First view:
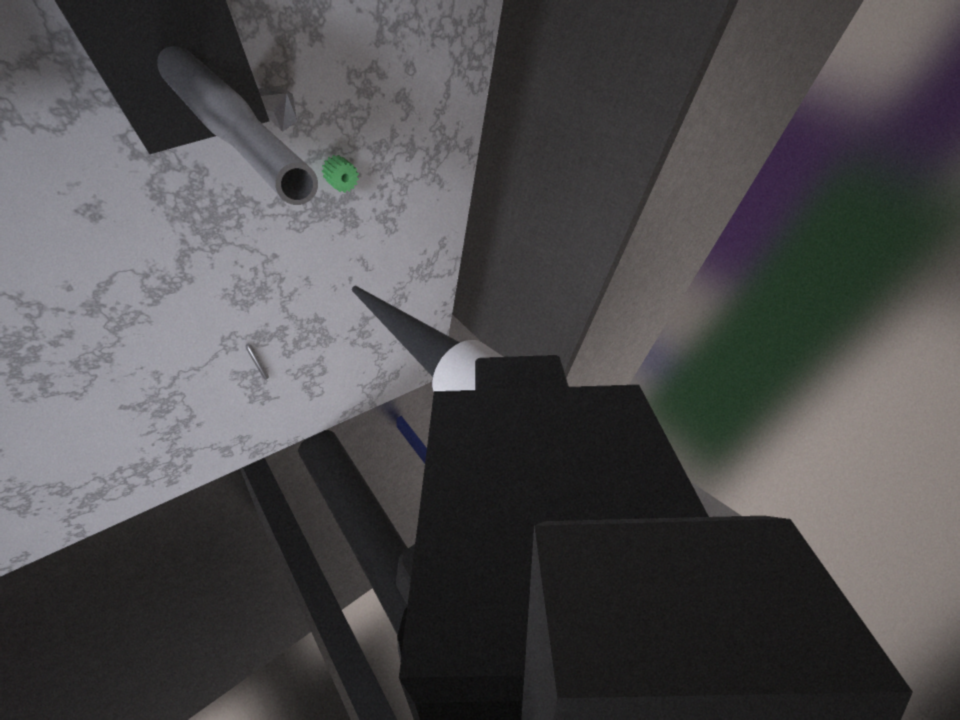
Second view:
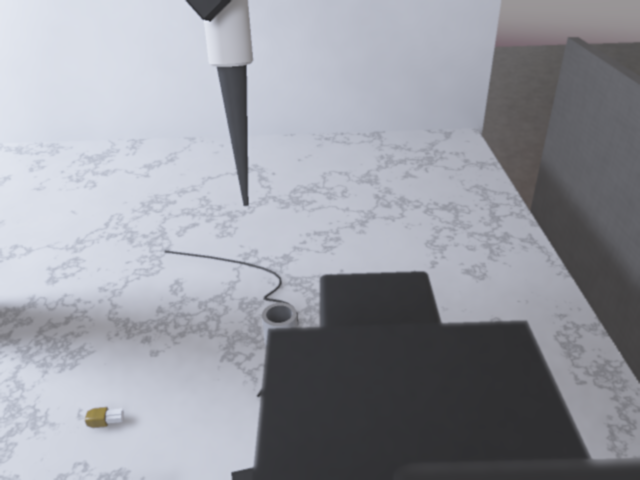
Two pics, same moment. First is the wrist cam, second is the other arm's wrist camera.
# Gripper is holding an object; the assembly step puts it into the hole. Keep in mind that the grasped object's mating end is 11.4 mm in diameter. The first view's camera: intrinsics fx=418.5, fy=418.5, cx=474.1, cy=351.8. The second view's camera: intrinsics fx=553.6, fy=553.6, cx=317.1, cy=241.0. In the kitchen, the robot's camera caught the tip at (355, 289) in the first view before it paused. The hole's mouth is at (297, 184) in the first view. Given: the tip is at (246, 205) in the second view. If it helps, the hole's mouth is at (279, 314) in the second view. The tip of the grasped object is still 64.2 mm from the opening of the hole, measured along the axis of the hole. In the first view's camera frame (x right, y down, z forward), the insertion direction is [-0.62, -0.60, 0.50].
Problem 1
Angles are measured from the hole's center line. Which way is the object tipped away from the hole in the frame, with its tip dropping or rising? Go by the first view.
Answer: dropping
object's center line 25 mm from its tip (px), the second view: (239, 144)
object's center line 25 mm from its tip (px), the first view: (395, 320)
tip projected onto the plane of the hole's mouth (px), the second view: (259, 323)
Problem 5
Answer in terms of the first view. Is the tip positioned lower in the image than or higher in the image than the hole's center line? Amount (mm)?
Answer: 4.2 mm lower
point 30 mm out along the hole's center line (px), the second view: (274, 263)
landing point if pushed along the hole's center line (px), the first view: (276, 202)
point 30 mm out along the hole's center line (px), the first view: (331, 218)
